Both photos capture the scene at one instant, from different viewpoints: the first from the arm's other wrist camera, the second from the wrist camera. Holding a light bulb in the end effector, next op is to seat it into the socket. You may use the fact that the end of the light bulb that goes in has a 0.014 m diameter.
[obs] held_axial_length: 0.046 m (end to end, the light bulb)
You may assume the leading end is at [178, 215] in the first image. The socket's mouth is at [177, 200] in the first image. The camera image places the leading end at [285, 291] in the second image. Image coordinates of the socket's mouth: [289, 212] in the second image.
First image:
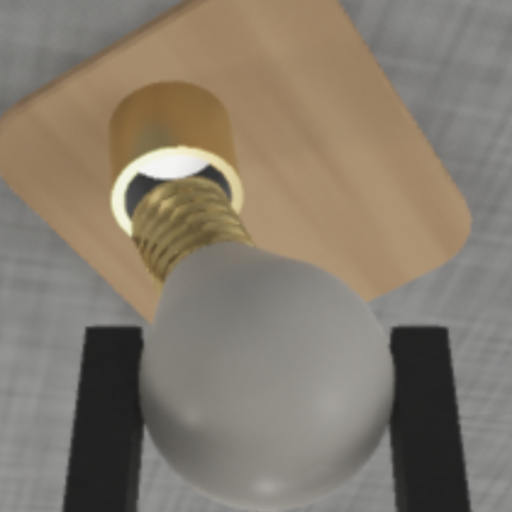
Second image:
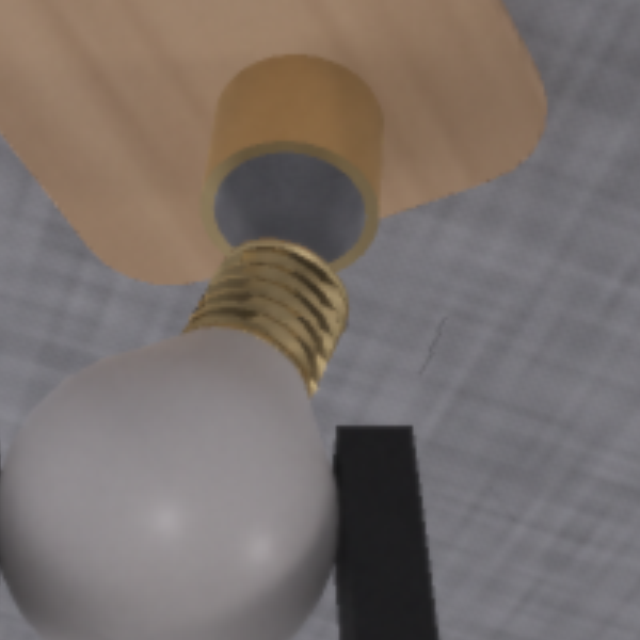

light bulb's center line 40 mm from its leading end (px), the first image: [294, 436]
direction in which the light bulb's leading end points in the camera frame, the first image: [-0.37, -0.70, 0.61]
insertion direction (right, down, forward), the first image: [-0.12, -0.75, 0.65]
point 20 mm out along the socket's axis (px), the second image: [274, 351]
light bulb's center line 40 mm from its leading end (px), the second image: [128, 592]
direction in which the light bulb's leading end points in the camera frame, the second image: [0.37, -0.70, 0.61]
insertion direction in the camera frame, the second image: [0.12, -0.75, 0.65]
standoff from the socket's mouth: 7.5 mm
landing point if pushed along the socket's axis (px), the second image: [290, 241]
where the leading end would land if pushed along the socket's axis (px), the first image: [174, 179]
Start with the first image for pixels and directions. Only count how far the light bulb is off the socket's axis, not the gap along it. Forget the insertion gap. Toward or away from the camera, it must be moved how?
Away from the camera
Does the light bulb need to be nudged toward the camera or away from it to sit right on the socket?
Away from it
